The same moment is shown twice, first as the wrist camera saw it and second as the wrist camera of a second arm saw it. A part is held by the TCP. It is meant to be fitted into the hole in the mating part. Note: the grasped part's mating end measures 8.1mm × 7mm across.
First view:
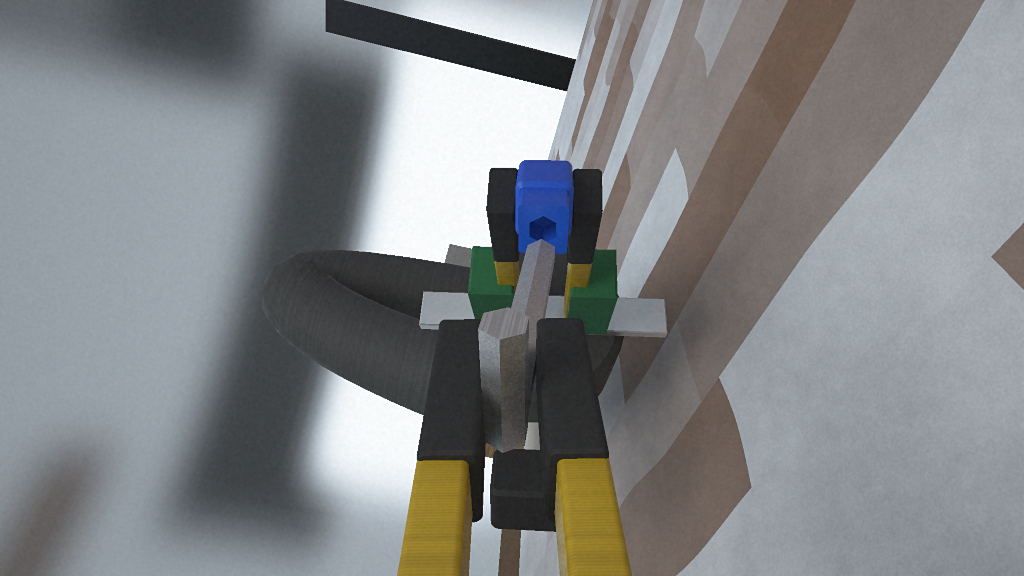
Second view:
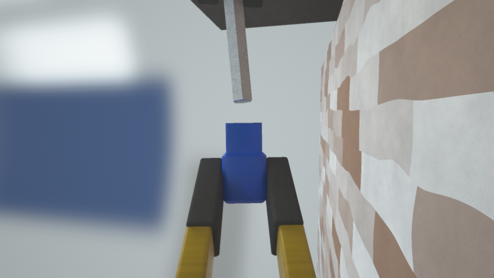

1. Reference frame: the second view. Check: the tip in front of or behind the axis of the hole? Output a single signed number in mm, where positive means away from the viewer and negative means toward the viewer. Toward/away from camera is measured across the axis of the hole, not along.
-2.0
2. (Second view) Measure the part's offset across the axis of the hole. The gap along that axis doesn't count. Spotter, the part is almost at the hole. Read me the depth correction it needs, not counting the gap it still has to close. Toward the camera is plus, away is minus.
-2.0 mm
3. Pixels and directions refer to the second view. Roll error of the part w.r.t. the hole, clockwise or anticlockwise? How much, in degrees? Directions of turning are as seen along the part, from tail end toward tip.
0 degrees
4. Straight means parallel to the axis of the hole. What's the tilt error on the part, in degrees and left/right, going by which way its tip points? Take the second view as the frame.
5° right
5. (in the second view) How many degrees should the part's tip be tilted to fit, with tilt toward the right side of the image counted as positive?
-5°
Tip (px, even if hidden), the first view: (541, 252)
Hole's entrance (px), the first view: (543, 230)
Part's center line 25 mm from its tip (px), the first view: (529, 308)
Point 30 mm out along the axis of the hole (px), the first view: (540, 294)
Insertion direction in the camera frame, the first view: [0.07, -0.56, 0.82]
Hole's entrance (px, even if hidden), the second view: (243, 123)
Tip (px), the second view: (242, 102)
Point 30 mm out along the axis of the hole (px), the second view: (242, 45)
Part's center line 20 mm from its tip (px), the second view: (237, 49)
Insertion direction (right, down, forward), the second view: [0.01, 1.00, 0.02]
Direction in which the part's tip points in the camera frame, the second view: [0.10, 1.00, 0.01]
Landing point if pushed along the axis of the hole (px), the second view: (243, 123)
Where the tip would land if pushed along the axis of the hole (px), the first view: (542, 236)
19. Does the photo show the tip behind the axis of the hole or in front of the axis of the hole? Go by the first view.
Behind
